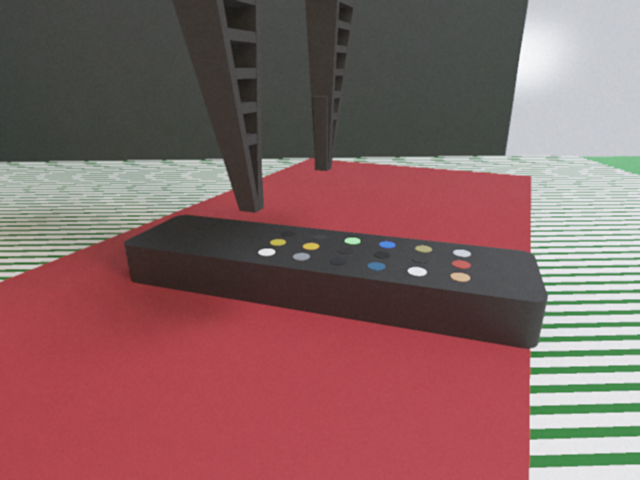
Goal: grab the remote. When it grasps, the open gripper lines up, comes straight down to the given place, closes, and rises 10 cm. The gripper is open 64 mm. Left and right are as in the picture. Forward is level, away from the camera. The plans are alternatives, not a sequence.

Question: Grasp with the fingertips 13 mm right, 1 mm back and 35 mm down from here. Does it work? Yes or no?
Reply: Yes

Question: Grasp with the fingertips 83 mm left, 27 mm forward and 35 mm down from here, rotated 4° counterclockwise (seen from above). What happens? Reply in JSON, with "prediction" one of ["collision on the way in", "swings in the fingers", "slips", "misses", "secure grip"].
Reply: {"prediction": "misses"}

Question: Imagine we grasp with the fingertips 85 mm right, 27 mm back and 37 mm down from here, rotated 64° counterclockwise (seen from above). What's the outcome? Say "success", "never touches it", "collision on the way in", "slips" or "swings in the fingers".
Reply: collision on the way in

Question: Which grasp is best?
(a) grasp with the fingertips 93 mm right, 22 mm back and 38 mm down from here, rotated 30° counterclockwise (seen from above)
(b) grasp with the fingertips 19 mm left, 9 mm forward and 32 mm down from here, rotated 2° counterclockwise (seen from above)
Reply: (b)

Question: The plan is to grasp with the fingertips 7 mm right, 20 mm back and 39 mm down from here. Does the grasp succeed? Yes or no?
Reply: No
